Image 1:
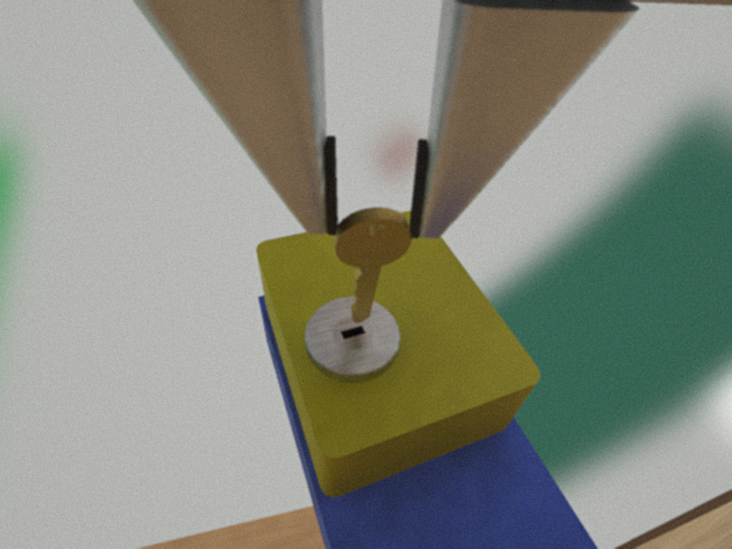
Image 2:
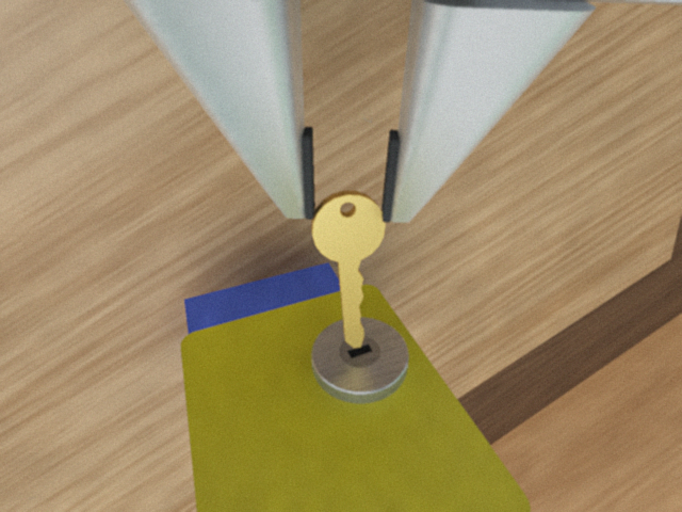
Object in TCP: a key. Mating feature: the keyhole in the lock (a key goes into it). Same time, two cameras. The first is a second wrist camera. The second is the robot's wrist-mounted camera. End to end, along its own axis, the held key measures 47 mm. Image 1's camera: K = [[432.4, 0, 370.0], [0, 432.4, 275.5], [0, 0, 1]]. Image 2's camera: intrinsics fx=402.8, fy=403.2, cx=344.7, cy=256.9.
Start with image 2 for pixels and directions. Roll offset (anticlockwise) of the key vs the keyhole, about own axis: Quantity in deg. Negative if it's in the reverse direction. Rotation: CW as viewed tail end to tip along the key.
-12
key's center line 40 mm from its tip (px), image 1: (373, 234)
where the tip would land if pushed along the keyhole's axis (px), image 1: (356, 328)
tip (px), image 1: (357, 319)
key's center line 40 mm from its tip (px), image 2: (347, 220)
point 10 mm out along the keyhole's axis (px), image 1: (354, 312)
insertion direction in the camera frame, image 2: [0.01, 0.80, 0.60]
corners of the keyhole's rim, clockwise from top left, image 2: (346, 350), (368, 343), (372, 351), (350, 358)
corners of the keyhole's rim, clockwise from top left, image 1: (340, 331), (362, 325), (365, 333), (343, 339)
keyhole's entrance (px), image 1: (353, 332)
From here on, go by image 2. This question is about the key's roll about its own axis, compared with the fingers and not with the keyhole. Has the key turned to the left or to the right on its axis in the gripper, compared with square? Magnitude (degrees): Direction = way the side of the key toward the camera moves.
right, 11°
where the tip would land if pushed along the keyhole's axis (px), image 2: (356, 355)
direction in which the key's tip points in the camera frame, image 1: [-0.12, 0.57, 0.81]
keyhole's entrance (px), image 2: (359, 351)
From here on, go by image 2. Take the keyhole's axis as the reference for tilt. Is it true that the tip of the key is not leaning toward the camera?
No
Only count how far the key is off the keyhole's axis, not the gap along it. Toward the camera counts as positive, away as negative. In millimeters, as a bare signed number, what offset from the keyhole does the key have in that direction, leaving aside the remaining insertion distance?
1.6
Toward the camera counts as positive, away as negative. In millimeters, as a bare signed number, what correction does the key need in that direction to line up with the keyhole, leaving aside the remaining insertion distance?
-1.6
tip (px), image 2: (356, 344)
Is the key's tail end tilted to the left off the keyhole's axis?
yes
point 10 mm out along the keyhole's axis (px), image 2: (360, 328)
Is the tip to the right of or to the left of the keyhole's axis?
left
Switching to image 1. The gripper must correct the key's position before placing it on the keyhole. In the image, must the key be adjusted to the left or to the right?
To the left
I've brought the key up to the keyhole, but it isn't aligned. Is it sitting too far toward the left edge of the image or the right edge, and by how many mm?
The right edge, 1.0 mm
